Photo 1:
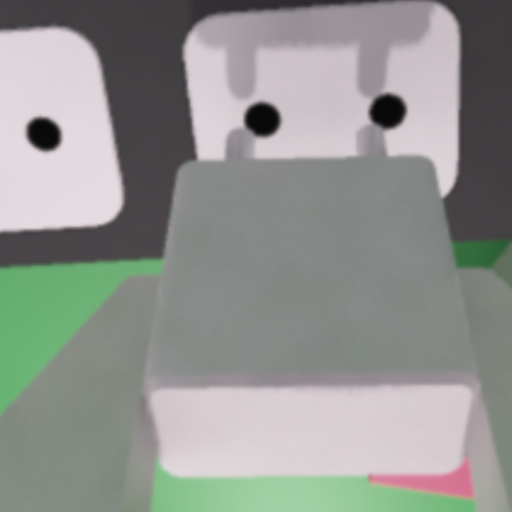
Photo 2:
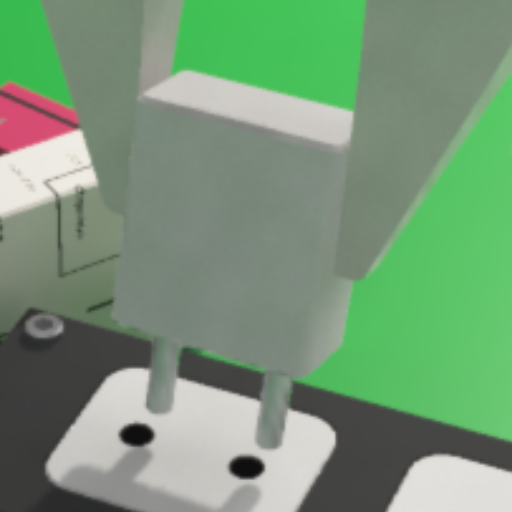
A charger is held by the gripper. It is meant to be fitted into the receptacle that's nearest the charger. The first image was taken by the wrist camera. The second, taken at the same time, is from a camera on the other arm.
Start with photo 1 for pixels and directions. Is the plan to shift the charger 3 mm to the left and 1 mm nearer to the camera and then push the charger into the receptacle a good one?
No. That move goes the wrong way. Tilt the charger's tail end 15° nearer to the camera, pivoting on its tip. Twist it 3° anticlockwise, as seen from its tail end. Move the charger 3 mm to the right and 1 mm nearer to the camera. Then guide it straight in.
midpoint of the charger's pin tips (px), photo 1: [305, 136]
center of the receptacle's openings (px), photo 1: [324, 115]
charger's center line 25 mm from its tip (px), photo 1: [307, 251]
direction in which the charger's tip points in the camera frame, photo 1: [0.01, -0.69, 0.73]
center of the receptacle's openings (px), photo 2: [191, 450]
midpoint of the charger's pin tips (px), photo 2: [212, 427]
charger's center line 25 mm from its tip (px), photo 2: [233, 281]
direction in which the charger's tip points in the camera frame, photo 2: [-0.08, 0.85, 0.51]
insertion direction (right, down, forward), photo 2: [0.04, 0.71, 0.70]
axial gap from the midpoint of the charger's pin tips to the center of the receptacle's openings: 5 mm
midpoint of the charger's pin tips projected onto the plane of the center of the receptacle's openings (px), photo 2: [211, 451]
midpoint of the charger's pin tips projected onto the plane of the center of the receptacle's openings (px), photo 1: [305, 125]
